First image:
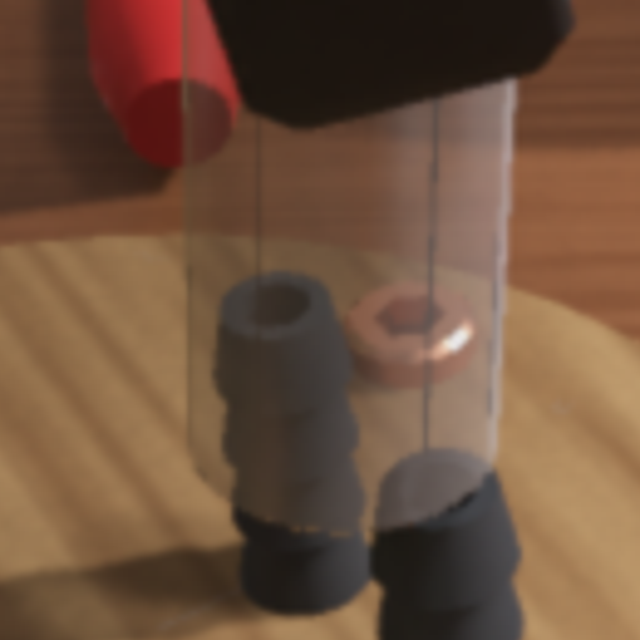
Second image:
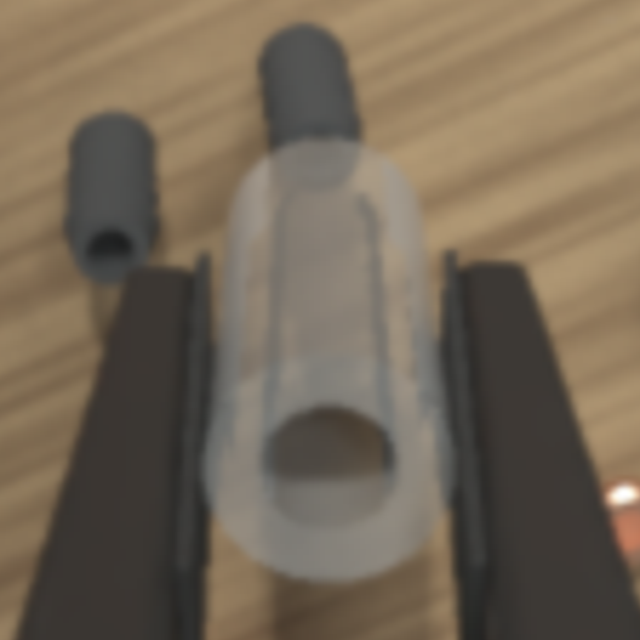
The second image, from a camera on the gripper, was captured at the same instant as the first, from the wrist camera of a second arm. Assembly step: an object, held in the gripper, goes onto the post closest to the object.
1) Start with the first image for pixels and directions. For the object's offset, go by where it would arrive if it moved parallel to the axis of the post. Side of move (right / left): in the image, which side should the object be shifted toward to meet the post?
Right
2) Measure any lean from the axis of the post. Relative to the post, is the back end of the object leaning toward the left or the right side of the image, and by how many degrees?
Toward the right side, 6 degrees
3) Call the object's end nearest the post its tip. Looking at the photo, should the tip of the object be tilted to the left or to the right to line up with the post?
To the right.
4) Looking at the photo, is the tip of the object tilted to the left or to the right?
To the left.
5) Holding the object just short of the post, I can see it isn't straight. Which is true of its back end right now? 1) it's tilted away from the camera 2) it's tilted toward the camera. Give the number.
1
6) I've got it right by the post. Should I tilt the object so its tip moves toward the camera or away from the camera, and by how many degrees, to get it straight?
Tip away from the camera, 4°
